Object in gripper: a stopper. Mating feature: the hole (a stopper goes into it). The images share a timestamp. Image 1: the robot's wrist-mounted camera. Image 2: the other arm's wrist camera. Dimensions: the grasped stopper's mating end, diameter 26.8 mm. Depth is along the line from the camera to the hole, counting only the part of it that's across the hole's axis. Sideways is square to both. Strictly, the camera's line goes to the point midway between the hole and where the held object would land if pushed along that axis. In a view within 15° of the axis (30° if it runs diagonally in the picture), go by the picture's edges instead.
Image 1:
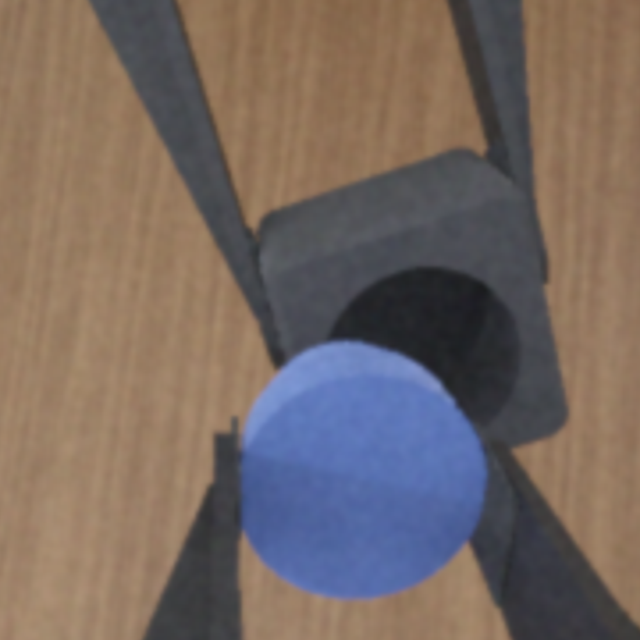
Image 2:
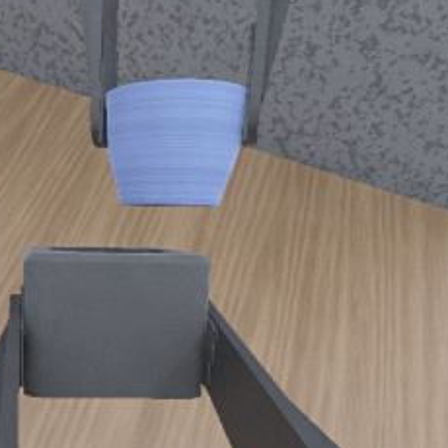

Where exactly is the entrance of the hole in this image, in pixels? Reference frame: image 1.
(421,365)
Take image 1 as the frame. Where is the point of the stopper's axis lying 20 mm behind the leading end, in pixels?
(359,485)
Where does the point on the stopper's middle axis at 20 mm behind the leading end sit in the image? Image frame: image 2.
(174,106)
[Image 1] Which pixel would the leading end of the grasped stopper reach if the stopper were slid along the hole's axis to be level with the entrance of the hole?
(333,389)
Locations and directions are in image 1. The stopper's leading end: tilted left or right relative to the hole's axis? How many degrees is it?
0°
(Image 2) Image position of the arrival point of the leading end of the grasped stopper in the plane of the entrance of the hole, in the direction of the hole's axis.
(166,250)
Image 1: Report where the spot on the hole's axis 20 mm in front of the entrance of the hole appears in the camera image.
(449,423)
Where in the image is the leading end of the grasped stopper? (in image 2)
(168,205)
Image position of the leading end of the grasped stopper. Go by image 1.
(341,416)
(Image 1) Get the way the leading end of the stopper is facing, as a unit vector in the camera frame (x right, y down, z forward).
[-0.03, -0.49, 0.87]
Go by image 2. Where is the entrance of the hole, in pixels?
(109,249)
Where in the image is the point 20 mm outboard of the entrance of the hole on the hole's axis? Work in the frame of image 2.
(113,153)
